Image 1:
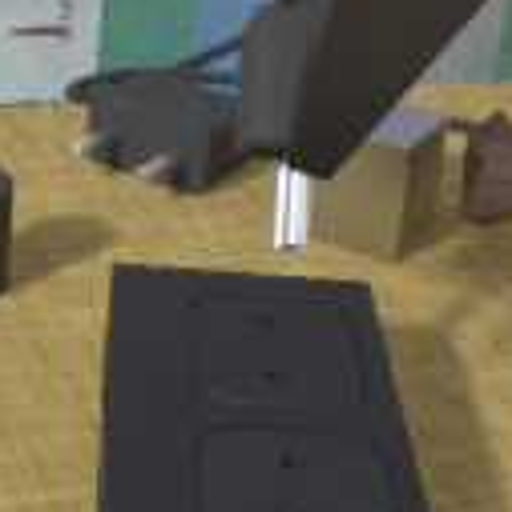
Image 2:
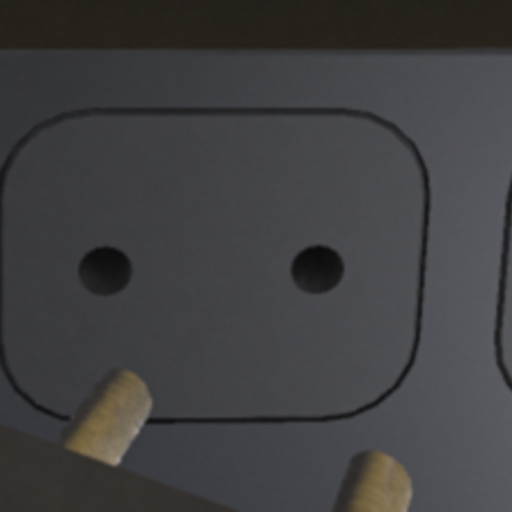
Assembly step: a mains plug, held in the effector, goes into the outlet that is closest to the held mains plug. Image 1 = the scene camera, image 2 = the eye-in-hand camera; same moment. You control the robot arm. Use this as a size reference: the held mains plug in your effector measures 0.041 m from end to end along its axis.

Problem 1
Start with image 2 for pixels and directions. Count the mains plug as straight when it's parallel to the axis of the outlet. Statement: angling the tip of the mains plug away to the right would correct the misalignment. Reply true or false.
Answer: false
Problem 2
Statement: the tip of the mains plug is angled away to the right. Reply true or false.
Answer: true
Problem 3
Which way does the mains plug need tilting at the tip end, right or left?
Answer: Left
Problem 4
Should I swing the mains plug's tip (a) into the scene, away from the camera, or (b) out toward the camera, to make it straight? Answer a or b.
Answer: b
